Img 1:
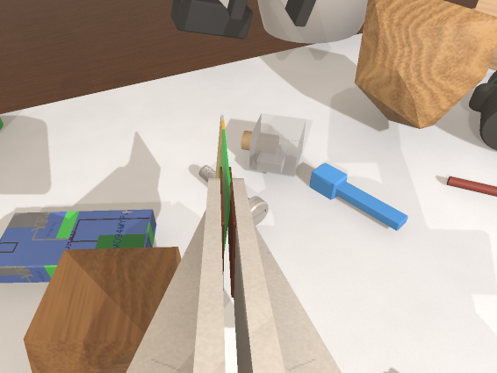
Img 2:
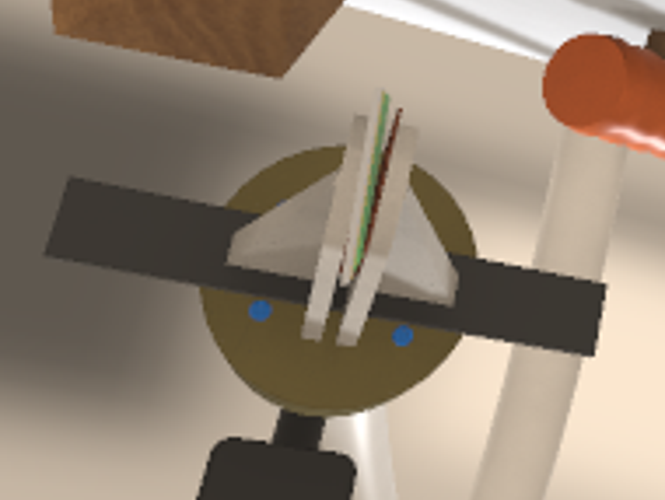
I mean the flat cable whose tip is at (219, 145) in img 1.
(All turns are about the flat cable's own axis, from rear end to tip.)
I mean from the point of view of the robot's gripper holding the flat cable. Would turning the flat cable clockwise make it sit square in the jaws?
no
